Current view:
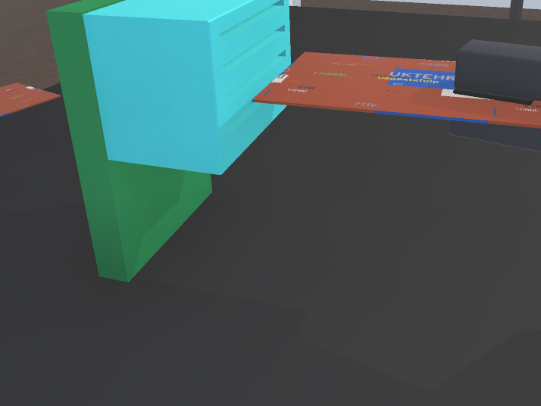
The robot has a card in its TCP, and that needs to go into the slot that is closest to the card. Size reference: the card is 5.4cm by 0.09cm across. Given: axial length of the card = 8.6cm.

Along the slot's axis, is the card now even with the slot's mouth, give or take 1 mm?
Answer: No
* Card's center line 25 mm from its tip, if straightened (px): (352, 79)
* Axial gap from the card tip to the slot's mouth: 8 mm
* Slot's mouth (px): (259, 74)
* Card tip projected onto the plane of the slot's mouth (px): (259, 72)
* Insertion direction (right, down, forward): [-0.95, -0.10, 0.28]
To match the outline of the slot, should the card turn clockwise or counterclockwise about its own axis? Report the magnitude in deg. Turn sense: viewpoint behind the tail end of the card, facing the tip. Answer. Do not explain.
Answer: 0.0°
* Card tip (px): (281, 74)
